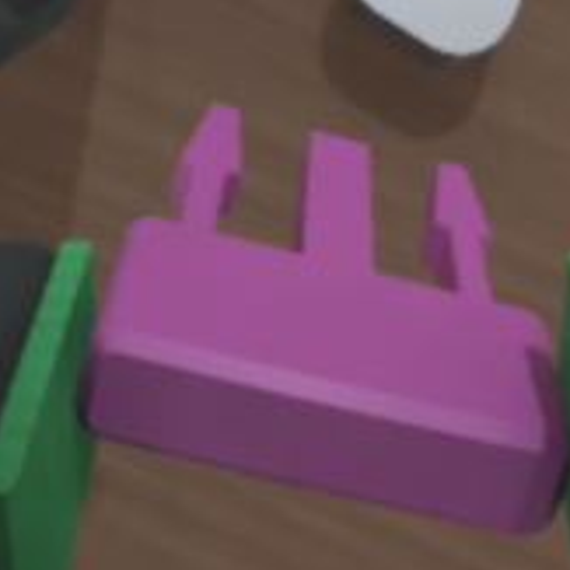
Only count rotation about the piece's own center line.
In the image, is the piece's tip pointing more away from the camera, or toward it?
Away

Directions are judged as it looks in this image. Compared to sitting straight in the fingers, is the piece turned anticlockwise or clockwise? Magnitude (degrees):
Clockwise, 14.0 degrees
